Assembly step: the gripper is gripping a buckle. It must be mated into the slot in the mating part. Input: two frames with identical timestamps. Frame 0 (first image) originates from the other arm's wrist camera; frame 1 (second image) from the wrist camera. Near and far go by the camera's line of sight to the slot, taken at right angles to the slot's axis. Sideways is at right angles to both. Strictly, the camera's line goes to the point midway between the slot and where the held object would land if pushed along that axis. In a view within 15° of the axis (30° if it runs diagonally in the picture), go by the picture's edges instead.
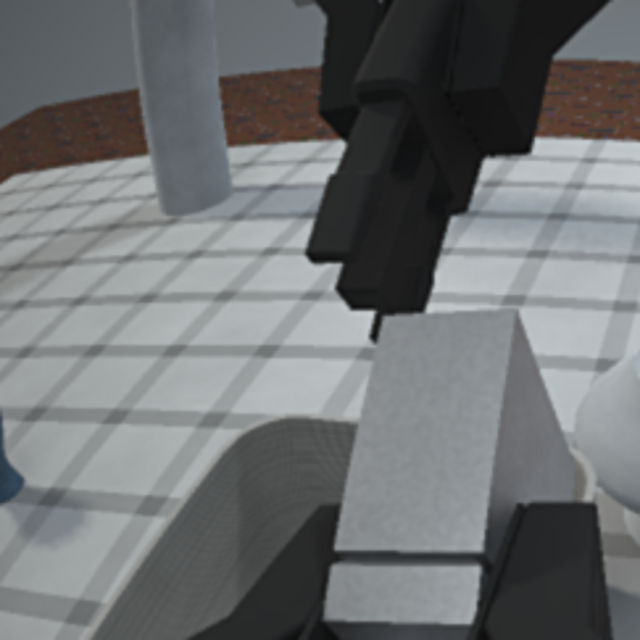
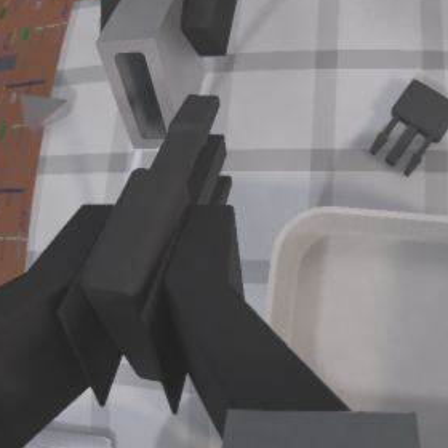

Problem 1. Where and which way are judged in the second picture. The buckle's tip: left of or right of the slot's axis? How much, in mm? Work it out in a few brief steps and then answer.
Tip at (211, 142), slot at (142, 98)
Gap along the axis ≈ 14.8 mm
Pushed straight in, it lands at (222, 94)
Its miss has a component of 75.1 px right
Scale that way ≈ 4.37 px/mm
Offset = 75.1 / 4.37 = 17.2 mm
Answer: Right, 17.2 mm
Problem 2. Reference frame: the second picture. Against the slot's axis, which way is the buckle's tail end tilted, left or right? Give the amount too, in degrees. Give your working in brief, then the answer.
Tip at (211, 142)
30 mm back along its center line: (164, 258)
If it were straight, that would be at (184, 270)
The difference has a component of 22.5 px left
At about 5.9 px/mm, that's 22.5 / 5.9 = 3.8 mm
Its tail end leans asin(3.8 / 30) = 7° that way, so its tip points right
Answer: Left, 7°
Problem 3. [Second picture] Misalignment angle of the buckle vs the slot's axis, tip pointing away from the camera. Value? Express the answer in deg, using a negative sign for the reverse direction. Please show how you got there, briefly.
If it were straight, the buckle would be seen about 47° from end-on
It's seen about 43° from end-on
Its tail end leans 47 - 43 = 4° towards the camera, so its tip points away from the camera
Answer: 4
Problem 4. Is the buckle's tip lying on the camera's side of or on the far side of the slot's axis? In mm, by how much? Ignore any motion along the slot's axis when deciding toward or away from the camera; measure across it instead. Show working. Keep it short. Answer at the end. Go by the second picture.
The second picture: tip at (211, 142), slot at (142, 98)
The first picture: tip at (363, 302), slot at (490, 399)
Let g be the gap along the axis, d the offset away from the second picture's camera, and s the offset to the right in the second picture
s ≈ 17.2 mm
In the second picture it looks 3.2 mm out along the axis: 0.7 g + 0.71 d - 0.07 s = 3.2
In the first picture it looks 9.9 mm out along the axis: 0.87 g - 0.36 d - 0.35 s = 9.9
Solving: g = 14.8 mm, d = -8.4 mm
Answer: Camera's side, 8.4 mm
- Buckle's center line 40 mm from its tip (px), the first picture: (443, 74)
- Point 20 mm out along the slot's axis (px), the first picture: (514, 262)
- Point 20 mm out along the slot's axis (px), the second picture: (118, 163)
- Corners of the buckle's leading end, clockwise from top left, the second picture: (187, 94), (219, 95), (232, 184), (204, 182)
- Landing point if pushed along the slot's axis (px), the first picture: (336, 404)
